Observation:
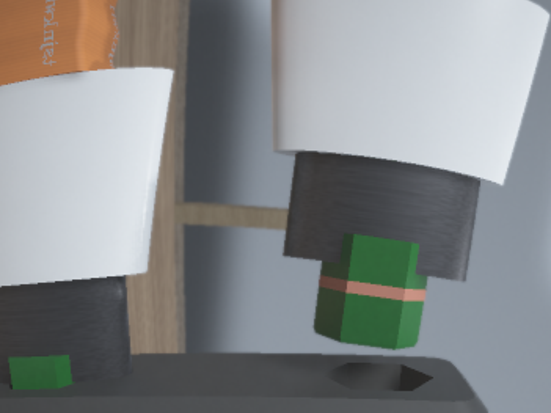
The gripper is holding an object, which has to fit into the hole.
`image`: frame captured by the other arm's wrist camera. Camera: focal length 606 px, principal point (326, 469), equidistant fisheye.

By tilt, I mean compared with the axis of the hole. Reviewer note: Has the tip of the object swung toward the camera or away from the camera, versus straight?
The tip has swung 4.6° toward the camera.

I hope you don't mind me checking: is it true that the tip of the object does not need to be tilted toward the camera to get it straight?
Yes

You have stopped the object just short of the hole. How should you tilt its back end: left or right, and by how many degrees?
Left, 5.9°

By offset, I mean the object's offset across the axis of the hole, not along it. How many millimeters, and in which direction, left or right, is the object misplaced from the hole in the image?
1.5 mm, left

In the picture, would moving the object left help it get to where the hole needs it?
No

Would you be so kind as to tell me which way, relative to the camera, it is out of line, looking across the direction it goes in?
Away from the camera

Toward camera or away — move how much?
1.7 mm toward the camera.

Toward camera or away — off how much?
1.7 mm away from the camera.
